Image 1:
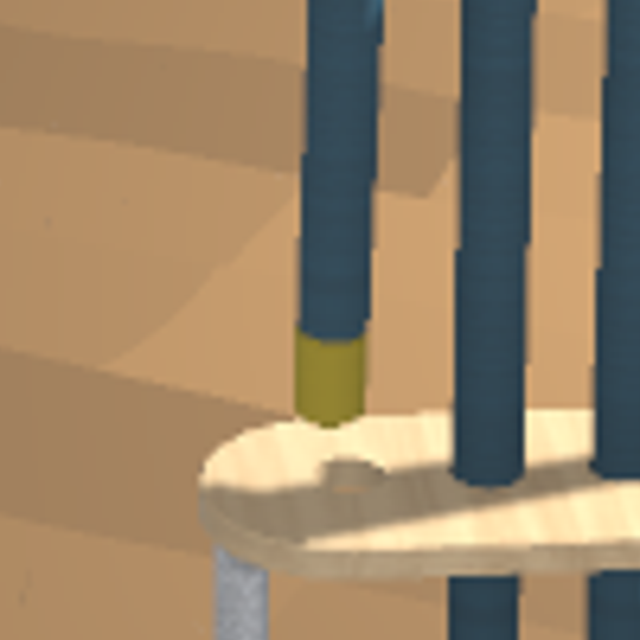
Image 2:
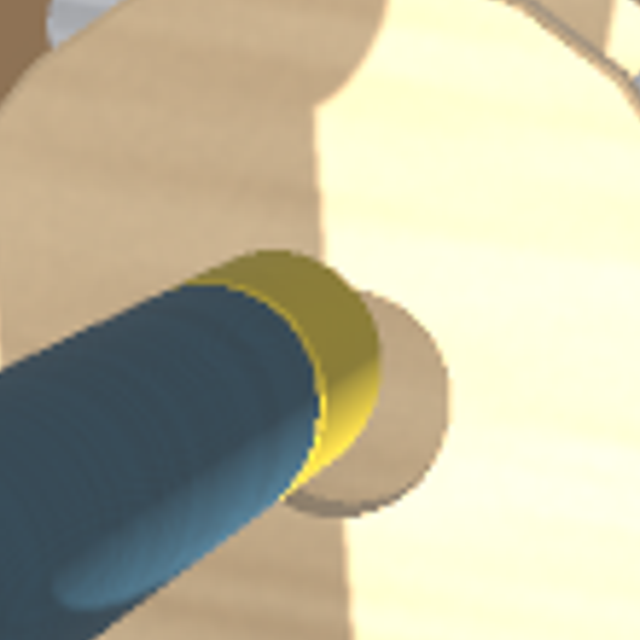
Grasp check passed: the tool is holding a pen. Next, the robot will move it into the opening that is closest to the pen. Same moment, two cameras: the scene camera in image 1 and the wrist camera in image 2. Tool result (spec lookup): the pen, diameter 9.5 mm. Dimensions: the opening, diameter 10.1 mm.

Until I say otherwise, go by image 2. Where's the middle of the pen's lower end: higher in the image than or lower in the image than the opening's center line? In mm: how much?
3.1 mm higher
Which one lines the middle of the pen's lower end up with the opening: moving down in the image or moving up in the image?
down
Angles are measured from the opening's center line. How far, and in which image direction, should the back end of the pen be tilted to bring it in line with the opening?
4.3° to the right
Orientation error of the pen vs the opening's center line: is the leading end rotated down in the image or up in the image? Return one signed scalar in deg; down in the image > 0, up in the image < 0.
-0.4
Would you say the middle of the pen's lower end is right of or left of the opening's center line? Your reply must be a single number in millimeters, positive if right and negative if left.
-1.4
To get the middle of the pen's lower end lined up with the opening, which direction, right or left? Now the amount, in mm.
1.4 mm right
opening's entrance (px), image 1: [347, 475]
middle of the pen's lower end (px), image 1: [328, 413]
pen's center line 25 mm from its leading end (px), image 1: [335, 244]
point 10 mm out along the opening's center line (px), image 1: [348, 406]
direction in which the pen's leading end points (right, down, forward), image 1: [-0.02, 0.91, 0.41]
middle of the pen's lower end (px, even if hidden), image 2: [277, 361]
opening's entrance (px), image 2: [340, 402]
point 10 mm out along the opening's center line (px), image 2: [308, 435]
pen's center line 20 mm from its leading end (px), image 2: [159, 432]
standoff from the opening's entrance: 10.1 mm
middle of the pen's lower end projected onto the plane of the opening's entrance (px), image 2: [311, 332]
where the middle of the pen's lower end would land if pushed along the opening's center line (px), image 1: [328, 482]
